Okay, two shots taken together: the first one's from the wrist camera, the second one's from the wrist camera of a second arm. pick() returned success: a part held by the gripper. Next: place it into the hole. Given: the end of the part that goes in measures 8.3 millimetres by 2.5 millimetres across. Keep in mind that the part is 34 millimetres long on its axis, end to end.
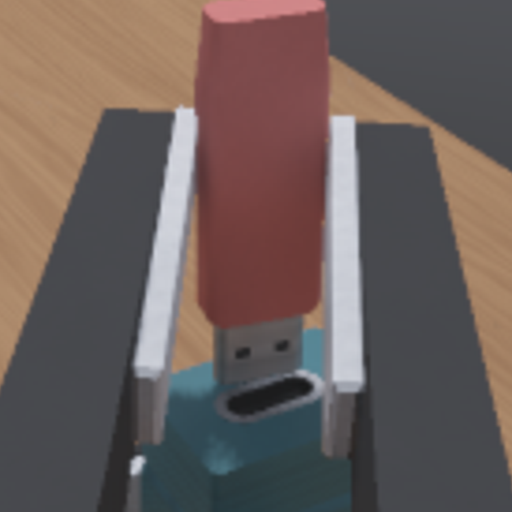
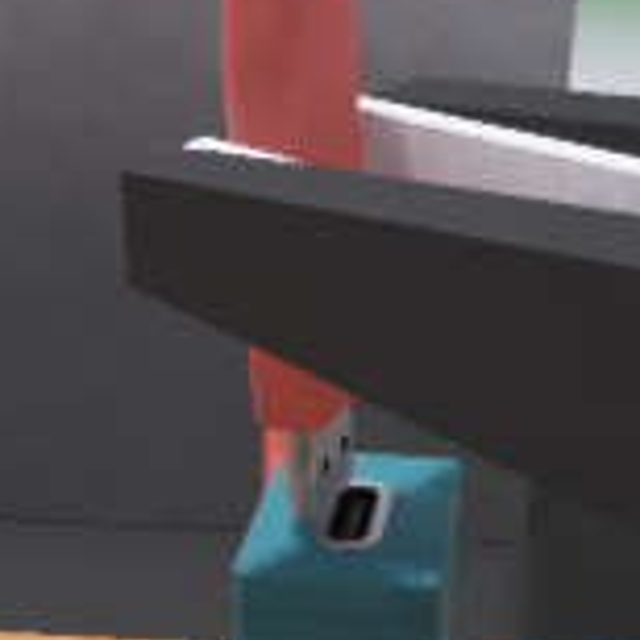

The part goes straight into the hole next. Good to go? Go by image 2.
Not yet. Swing the part's back end 4 deg right, pivoting on its tip. Roll it 12 deg counterclockwise, as seen from its back end. Move the part 2 mm right. Then guide it straight in.

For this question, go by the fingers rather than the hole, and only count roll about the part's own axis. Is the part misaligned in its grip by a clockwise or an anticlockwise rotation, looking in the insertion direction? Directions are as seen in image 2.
Anticlockwise

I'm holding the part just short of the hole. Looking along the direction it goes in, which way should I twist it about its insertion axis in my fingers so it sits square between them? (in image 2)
Clockwise
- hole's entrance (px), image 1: (269, 396)
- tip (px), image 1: (257, 372)
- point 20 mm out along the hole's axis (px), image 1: (285, 204)
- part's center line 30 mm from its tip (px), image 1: (263, 58)
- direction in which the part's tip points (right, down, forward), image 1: [0.04, 0.84, 0.54]
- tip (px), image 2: (321, 498)
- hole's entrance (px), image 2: (353, 513)
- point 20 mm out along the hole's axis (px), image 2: (362, 216)
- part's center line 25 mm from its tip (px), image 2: (294, 111)
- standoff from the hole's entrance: 1 mm
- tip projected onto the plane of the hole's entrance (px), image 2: (320, 511)
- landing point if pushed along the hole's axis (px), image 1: (256, 381)

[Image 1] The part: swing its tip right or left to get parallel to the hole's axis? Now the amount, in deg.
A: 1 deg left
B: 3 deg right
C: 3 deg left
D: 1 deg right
C

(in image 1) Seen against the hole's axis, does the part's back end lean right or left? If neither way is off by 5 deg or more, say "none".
none
